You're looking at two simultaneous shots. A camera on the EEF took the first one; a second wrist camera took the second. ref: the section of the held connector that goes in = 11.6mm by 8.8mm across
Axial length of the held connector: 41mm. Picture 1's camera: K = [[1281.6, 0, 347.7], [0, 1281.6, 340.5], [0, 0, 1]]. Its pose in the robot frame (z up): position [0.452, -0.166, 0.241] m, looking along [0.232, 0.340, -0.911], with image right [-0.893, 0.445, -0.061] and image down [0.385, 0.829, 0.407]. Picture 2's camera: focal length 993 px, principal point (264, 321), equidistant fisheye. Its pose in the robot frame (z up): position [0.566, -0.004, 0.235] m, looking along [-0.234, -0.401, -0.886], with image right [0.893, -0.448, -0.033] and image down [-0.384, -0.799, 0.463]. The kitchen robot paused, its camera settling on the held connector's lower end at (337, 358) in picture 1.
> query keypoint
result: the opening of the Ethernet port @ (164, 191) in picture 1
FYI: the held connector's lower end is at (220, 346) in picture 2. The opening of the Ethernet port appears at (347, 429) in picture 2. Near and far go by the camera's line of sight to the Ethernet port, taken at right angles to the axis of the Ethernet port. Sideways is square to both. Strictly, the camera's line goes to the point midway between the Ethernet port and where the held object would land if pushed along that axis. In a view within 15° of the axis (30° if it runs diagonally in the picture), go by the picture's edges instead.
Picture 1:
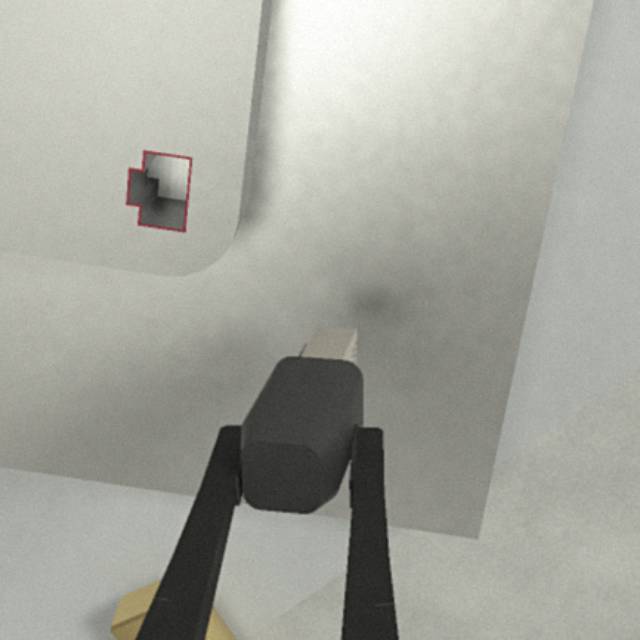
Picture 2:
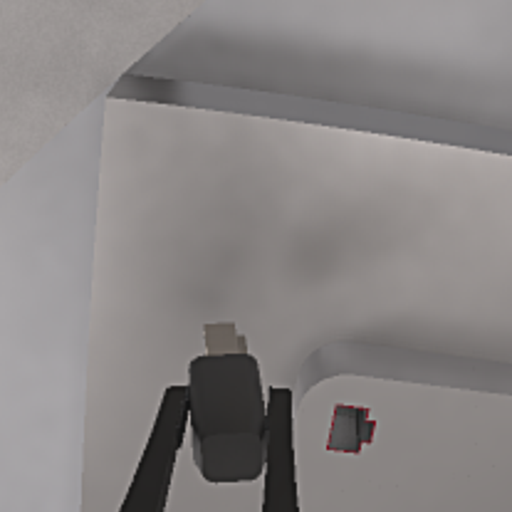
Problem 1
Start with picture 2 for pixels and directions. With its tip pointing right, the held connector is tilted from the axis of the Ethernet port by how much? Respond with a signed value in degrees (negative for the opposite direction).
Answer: -7.0
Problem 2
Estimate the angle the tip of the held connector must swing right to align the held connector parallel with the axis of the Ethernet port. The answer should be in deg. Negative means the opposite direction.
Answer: 7.0
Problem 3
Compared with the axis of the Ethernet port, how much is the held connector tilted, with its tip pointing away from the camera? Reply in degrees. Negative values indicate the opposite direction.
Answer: -0.8
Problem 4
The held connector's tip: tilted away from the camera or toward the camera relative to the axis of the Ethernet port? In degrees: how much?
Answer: toward, 0.8°
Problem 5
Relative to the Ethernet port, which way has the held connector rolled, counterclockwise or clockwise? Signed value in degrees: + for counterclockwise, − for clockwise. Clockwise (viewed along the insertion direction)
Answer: 8.2
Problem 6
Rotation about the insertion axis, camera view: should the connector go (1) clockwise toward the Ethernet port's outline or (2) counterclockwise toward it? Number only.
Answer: 1
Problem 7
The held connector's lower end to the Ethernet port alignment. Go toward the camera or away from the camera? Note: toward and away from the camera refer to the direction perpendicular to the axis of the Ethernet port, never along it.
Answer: away
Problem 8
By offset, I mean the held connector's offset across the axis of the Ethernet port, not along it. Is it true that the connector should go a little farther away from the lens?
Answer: Yes
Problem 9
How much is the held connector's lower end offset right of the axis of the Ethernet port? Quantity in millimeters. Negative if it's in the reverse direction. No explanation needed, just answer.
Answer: -30
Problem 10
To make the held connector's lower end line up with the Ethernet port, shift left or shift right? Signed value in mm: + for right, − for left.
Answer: 30
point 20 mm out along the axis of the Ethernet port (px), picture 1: (139, 231)
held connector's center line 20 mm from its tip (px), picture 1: (312, 410)
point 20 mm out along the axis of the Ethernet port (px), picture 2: (351, 479)
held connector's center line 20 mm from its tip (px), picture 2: (225, 395)
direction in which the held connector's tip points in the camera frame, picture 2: [-0.09, -0.48, 0.88]
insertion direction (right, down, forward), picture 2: [0.03, -0.46, 0.89]
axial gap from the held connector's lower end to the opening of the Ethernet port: 7 mm
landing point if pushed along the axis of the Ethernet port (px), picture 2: (222, 330)
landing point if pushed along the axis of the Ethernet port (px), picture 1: (340, 341)
